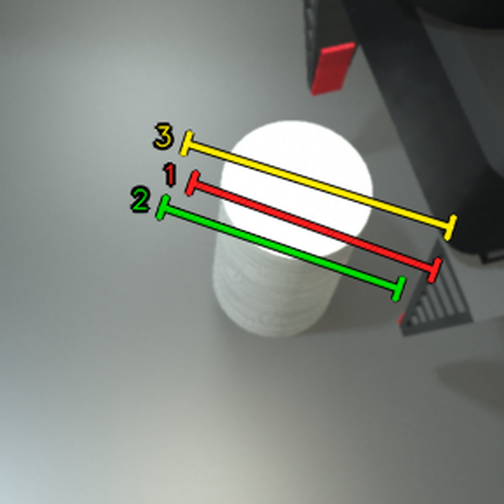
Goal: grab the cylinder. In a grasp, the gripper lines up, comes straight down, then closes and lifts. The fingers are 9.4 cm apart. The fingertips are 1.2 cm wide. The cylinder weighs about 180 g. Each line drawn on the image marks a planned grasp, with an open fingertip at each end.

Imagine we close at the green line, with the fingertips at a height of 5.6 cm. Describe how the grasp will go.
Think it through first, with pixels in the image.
Open fingertips: (162, 207) and (398, 288)
Way in: clear.
The fingers overlap it by 3.8 cm from their tips.
Width at the pads: 5.1 cm
Once gripped, the pads press on it about 5° from head-on.
Weight: about 180 g
Center of mass: (283, 237), 0.8 cm horizontally from the middle of where it's gripped
The pads can hold that.
Answer: It's held firmly, and lifts cleanly.
